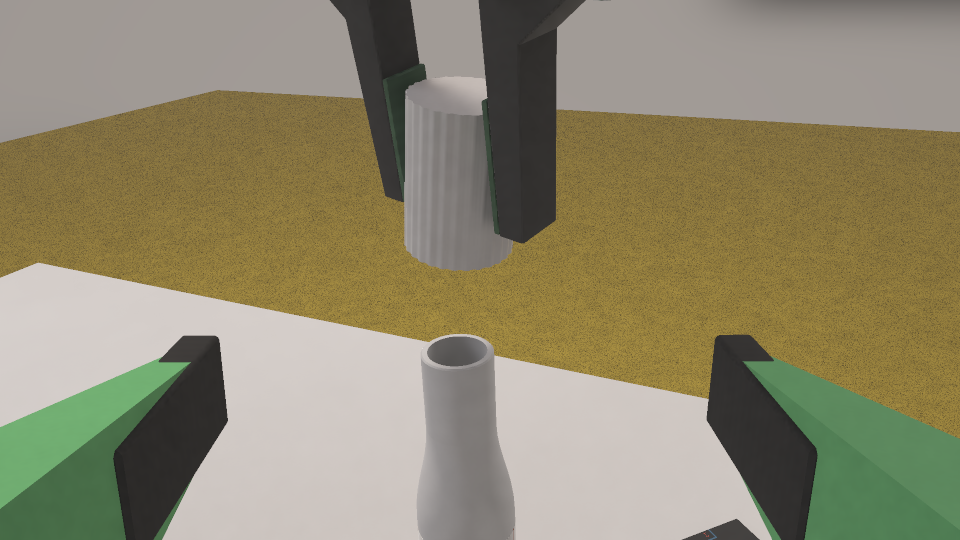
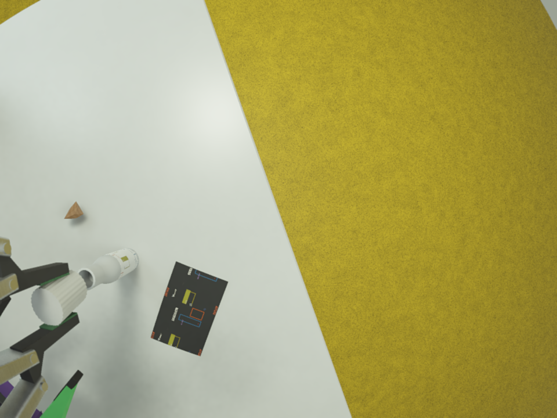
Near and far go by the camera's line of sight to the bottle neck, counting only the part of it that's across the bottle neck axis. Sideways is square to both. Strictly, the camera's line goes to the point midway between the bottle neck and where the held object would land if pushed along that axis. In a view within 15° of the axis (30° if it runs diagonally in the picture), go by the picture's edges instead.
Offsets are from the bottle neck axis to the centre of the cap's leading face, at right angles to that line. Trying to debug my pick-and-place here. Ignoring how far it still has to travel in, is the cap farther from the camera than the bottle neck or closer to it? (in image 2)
Closer

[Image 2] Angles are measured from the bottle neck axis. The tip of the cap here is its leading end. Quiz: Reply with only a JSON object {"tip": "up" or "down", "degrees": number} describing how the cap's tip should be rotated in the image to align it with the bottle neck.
{"tip": "down", "degrees": 8}

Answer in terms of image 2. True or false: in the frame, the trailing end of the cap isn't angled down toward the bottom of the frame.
False

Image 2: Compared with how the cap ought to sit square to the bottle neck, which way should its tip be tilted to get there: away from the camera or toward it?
Away from the camera
